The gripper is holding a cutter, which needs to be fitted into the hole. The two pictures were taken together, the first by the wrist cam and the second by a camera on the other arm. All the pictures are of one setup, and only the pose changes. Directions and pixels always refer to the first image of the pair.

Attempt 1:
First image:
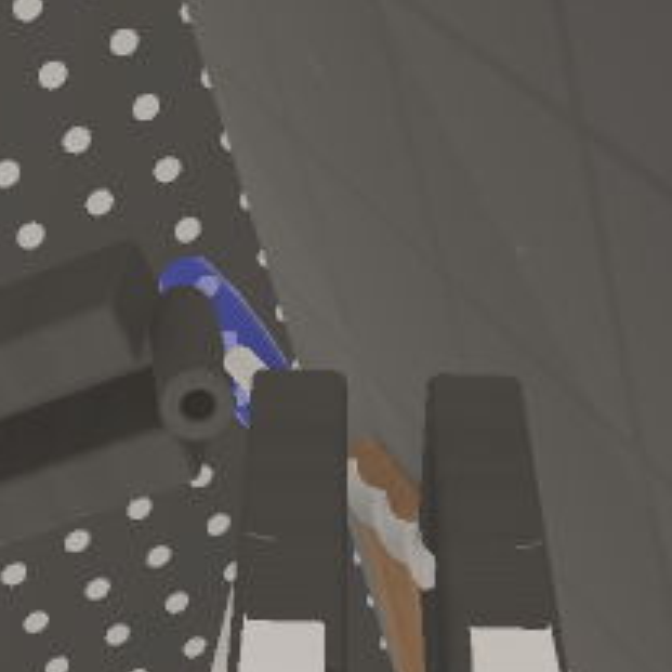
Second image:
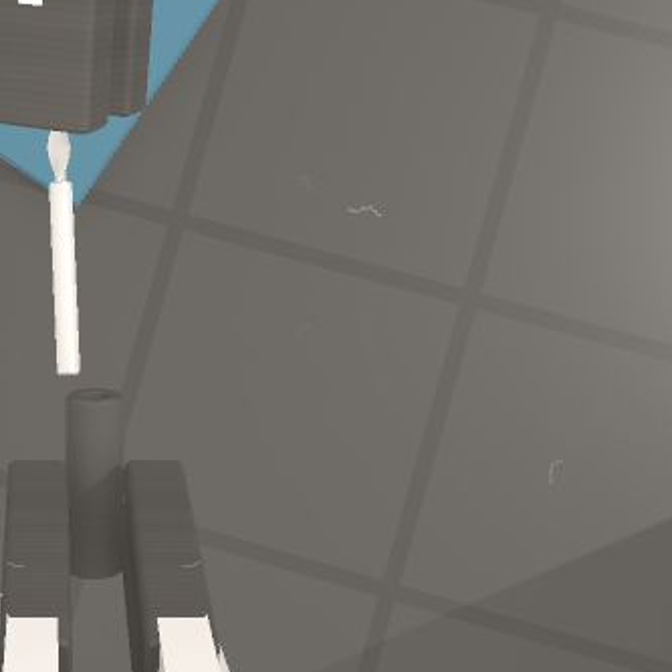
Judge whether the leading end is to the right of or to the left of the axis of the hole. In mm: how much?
right, 5 mm
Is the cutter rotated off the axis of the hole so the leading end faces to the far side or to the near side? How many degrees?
far side, 5 degrees
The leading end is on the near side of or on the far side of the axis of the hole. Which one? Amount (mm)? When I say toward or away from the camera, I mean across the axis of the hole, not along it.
near side, 5 mm

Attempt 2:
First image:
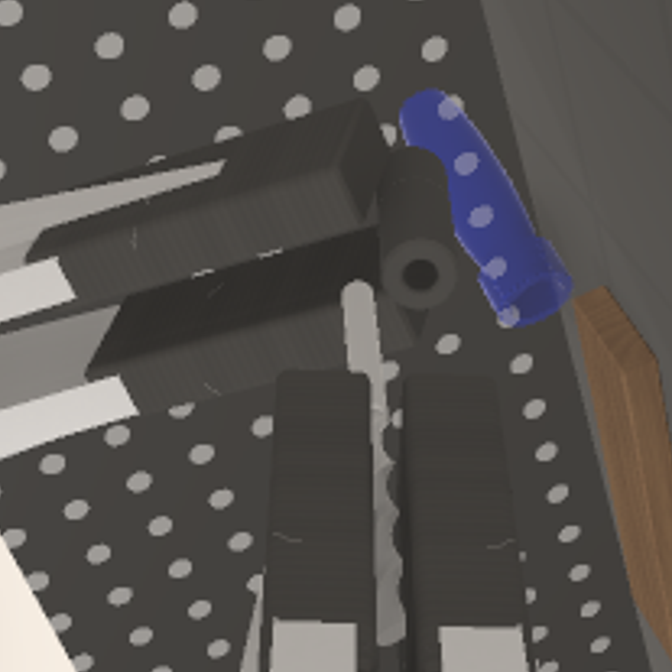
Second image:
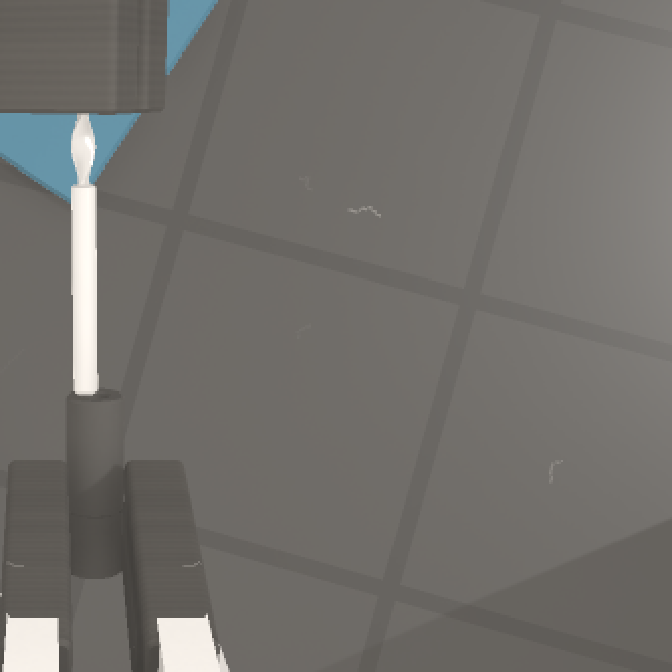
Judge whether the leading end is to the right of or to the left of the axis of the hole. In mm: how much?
left, 6 mm
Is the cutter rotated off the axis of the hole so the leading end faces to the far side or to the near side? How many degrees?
far side, 2 degrees
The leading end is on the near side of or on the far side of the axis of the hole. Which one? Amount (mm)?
far side, 1 mm

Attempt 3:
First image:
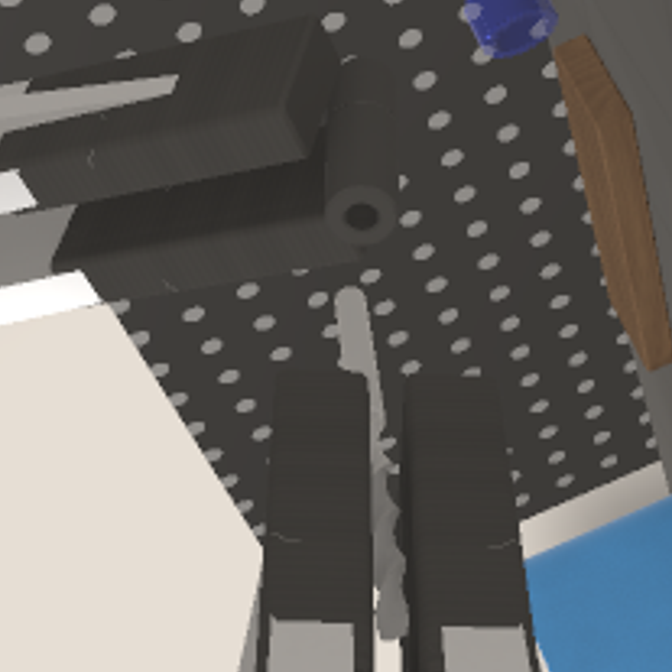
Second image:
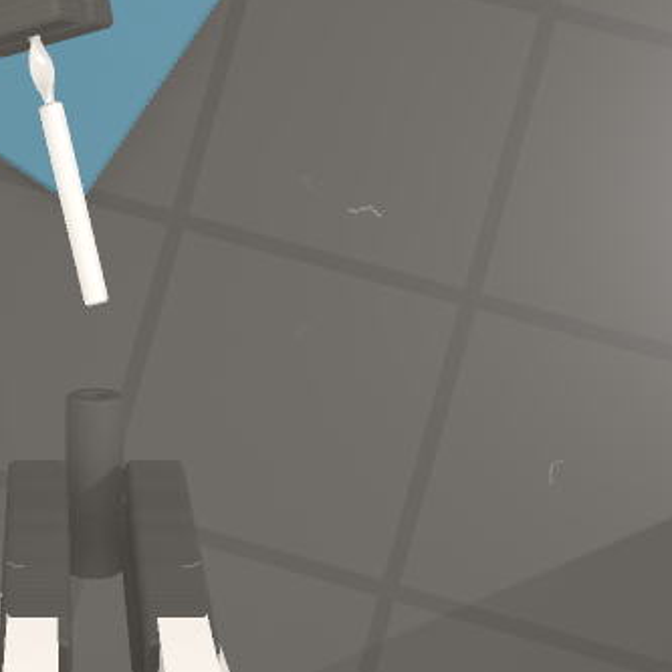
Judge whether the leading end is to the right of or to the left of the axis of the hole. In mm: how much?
left, 1 mm
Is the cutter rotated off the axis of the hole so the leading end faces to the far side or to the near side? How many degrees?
far side, 16 degrees
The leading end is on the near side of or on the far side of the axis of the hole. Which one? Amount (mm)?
far side, 1 mm

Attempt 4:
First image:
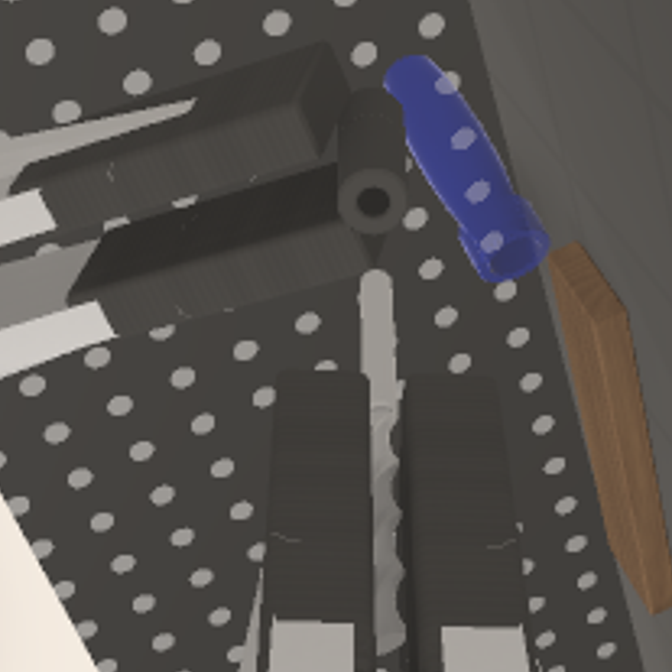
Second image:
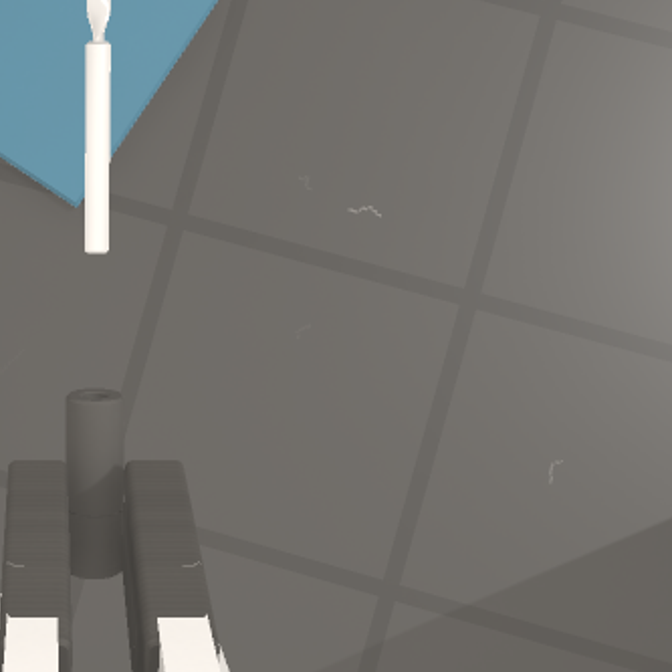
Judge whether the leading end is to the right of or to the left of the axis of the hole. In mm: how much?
0 mm
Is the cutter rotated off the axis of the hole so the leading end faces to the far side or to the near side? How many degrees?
0 degrees
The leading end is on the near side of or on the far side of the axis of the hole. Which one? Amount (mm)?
0 mm
